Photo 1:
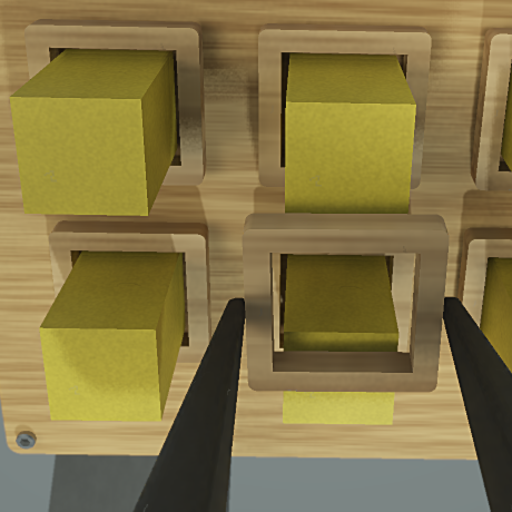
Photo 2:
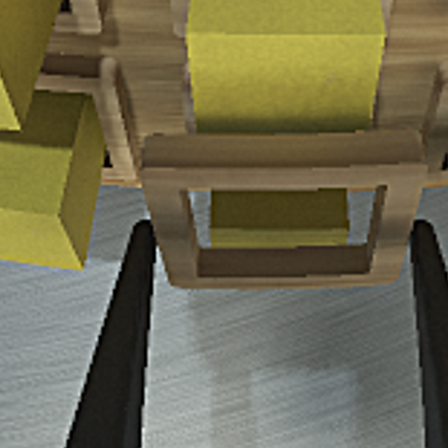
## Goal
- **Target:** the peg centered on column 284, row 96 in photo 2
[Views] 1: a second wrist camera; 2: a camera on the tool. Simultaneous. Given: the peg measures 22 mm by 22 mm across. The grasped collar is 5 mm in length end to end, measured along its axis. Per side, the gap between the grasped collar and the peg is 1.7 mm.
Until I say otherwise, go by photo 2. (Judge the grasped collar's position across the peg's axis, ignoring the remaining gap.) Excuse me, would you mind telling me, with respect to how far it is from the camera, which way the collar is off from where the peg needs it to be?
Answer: Too far from the camera
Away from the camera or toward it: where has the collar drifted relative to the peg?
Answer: Away from it
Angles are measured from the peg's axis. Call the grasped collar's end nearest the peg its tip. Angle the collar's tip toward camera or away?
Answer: toward
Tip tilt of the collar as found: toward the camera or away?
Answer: As found, the tip is tilted 2° away from the camera.
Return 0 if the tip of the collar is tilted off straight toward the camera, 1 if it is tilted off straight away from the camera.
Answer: 1
